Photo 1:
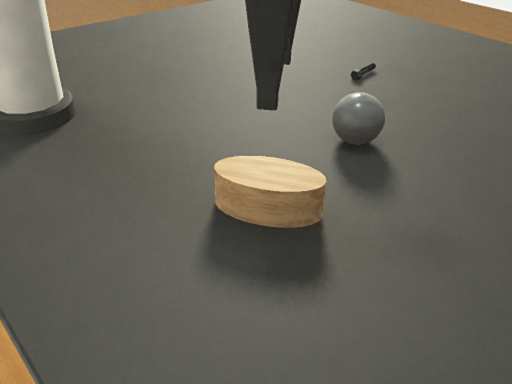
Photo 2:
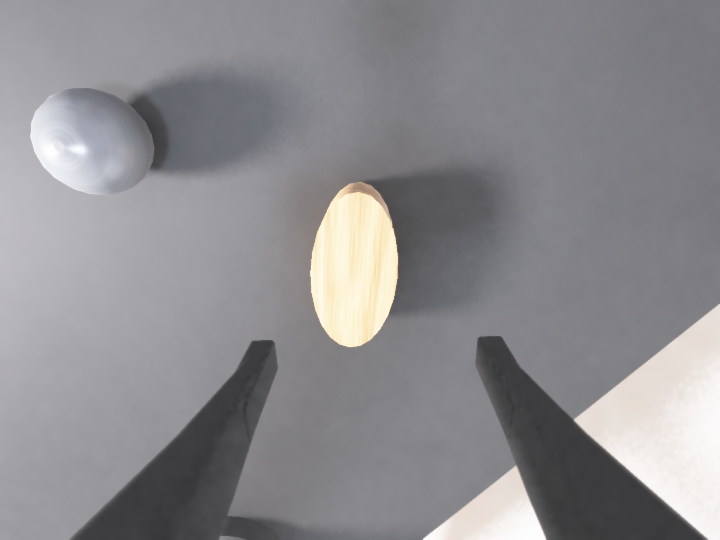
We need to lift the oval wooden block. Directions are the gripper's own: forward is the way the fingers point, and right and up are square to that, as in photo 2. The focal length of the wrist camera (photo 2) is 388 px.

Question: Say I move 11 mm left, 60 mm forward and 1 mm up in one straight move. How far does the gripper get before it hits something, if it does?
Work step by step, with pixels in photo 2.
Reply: Path of the gripper's tip: (375, 353) to (352, 283)
Height above the table: 116 mm to 56 mm
Nothing is in the way.
Answer: All the way

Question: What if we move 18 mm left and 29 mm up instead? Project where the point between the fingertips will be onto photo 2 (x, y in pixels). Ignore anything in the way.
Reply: (319, 277)

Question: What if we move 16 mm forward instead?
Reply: (374, 330)
